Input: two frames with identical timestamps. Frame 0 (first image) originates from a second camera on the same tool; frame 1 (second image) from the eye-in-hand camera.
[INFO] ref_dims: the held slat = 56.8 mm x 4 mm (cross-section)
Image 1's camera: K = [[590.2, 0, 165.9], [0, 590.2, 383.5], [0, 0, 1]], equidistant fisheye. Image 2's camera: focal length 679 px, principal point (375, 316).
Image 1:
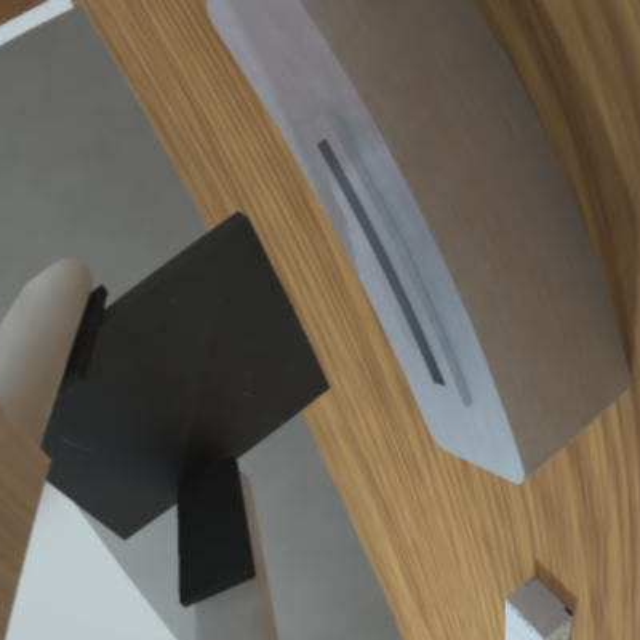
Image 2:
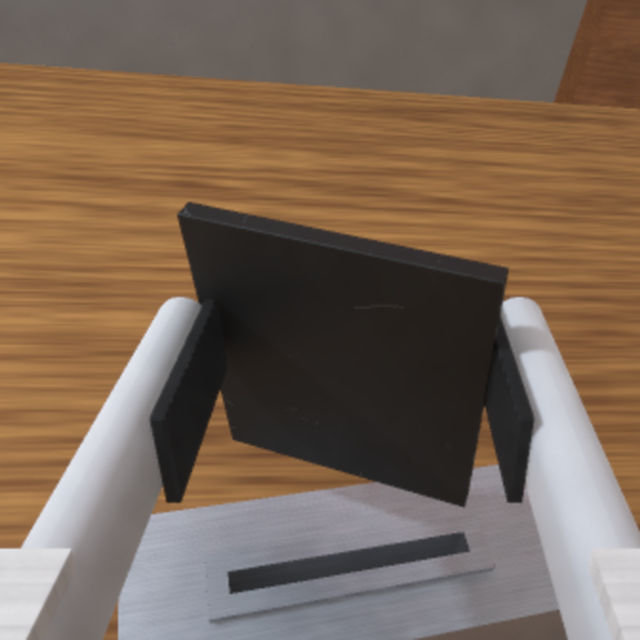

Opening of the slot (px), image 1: (386, 266)
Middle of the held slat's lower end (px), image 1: (291, 310)
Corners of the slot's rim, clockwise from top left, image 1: (316, 144), (325, 138), (446, 386), (433, 382)
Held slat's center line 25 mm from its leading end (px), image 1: (202, 377)
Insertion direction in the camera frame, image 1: [0.86, -0.51, 0.02]
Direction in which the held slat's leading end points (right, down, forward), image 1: [0.80, -0.60, -0.03]
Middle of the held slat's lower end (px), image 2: (346, 465)
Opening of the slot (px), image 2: (353, 561)
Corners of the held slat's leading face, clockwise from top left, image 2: (240, 427), (468, 493), (464, 508), (232, 440)
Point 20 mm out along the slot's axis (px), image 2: (362, 519)
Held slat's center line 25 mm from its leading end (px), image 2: (343, 397)
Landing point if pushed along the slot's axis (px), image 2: (339, 508)
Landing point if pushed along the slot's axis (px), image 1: (359, 270)
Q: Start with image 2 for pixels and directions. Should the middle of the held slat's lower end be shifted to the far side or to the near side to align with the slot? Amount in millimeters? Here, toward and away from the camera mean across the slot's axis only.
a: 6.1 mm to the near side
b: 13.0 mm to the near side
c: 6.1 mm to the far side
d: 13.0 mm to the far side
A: b
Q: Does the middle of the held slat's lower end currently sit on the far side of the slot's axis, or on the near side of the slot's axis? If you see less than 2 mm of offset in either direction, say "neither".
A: Far side
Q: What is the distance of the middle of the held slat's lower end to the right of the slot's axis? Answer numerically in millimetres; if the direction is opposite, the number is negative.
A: -5.7
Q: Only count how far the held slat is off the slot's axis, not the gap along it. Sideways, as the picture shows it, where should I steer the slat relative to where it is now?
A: Further right
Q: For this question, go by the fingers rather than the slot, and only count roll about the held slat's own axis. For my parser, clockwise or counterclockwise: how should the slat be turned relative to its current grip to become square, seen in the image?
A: counterclockwise
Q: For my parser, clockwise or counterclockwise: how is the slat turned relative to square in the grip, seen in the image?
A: clockwise
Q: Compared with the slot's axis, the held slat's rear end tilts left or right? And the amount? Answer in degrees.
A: 7.1° left
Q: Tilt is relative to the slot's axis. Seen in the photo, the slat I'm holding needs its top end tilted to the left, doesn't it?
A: No
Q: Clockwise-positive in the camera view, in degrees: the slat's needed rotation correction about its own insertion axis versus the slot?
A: -32.0°
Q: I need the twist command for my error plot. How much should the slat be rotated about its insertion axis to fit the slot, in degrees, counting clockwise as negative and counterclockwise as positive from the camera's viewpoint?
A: 32.0°
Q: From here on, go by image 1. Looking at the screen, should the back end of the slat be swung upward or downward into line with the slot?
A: upward
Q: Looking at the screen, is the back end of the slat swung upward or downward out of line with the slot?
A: downward
